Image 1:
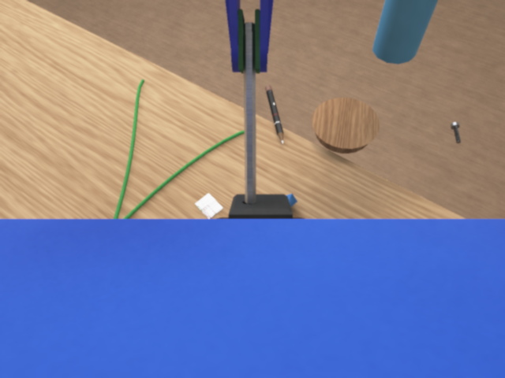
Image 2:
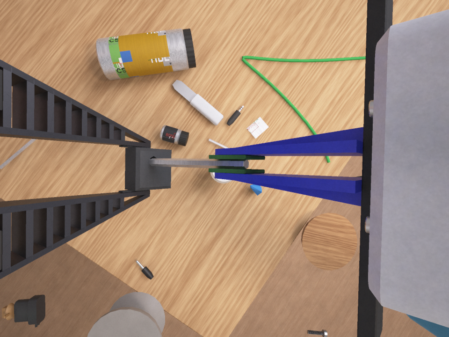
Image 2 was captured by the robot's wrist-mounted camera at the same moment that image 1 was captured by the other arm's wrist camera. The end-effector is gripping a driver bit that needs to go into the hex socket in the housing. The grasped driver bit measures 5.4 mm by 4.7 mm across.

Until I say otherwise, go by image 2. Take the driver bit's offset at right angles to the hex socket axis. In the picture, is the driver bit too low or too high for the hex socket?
It's too low in the picture.
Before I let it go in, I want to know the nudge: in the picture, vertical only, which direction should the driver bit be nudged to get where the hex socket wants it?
Up
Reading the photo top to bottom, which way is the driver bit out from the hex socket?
Toward the bottom
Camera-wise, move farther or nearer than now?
Farther
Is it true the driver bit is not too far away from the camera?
Yes
